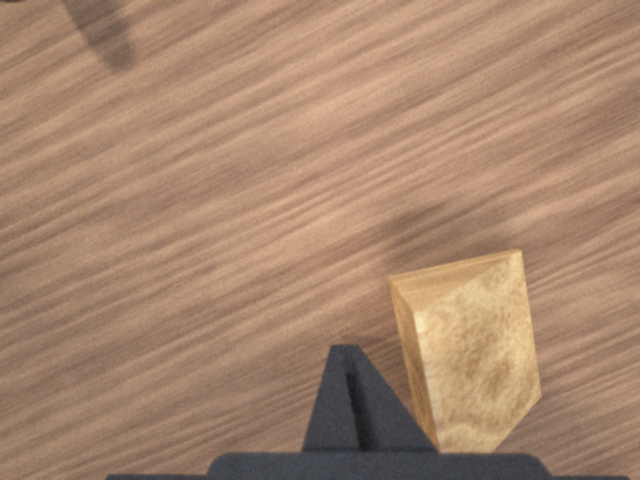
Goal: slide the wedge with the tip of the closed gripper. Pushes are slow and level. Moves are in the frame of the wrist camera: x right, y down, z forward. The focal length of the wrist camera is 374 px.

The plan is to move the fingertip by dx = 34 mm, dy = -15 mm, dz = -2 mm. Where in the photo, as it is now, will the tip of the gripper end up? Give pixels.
(446, 318)

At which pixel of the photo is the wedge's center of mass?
(459, 355)

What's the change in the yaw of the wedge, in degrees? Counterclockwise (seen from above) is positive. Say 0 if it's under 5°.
-27

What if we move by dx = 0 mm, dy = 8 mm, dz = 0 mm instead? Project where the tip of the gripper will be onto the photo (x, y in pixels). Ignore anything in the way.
(344, 383)

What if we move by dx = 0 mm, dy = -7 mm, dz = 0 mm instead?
(344, 339)

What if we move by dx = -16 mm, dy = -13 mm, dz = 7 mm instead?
(298, 317)

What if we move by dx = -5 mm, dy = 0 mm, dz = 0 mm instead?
(328, 361)
